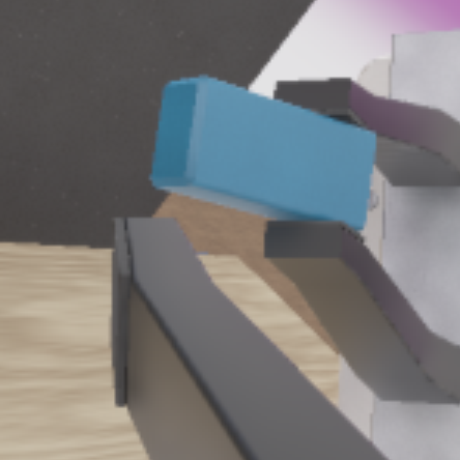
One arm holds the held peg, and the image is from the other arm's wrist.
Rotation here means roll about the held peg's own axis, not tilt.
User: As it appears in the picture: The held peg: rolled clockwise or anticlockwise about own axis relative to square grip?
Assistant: clockwise
